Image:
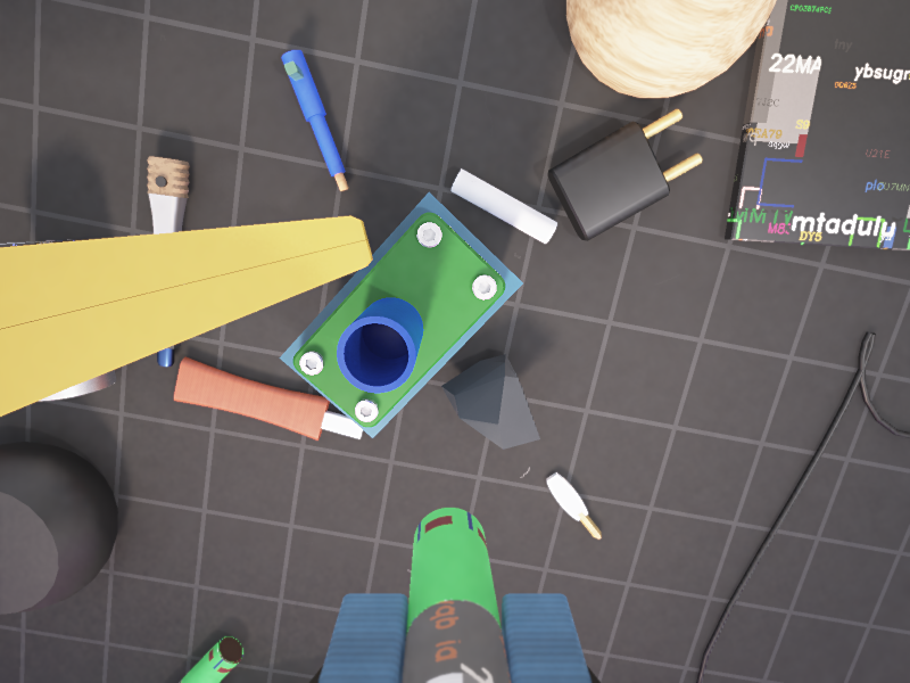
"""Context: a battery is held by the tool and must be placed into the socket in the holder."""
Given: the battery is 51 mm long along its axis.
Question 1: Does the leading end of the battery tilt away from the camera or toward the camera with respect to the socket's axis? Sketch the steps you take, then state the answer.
If it were straight, the battery would be seen about 33° from end-on
It's seen about 28° from end-on
Its back end leans 33 - 28 = 5° toward the camera, so its leading end points away from the camera
Answer: Away
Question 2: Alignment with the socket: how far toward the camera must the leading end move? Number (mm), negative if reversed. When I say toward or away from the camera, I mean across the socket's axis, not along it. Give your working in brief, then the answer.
Leading end at (449, 540), socket at (376, 355)
Gap along the axis ≈ 24.9 mm
Pushed straight in, it lands at (450, 482)
Its miss has a component of 110.0 px away from the camera
Scale that way ≈ 3.93 px/mm
Offset = 110.0 / 3.93 = 28.0 mm
Answer: 28.0
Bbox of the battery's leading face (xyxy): [414, 506, 484, 573]
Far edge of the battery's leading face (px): (442, 572)
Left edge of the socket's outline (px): (344, 348)
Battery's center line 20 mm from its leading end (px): (452, 600)
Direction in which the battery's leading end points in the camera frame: [-0.03, -0.14, 0.99]
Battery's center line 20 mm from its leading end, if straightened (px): (448, 609)
